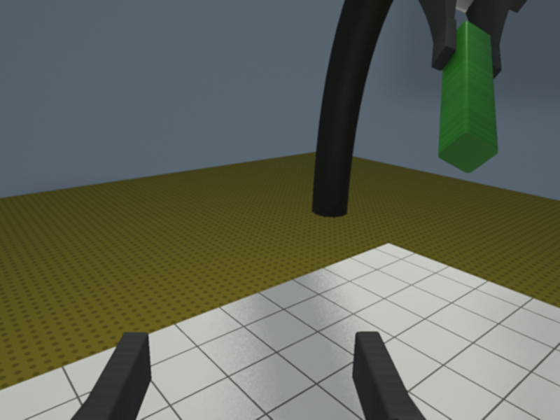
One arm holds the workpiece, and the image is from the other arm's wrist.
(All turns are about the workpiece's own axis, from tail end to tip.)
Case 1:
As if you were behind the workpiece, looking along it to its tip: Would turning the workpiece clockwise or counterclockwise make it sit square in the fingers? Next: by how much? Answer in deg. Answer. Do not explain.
9° clockwise
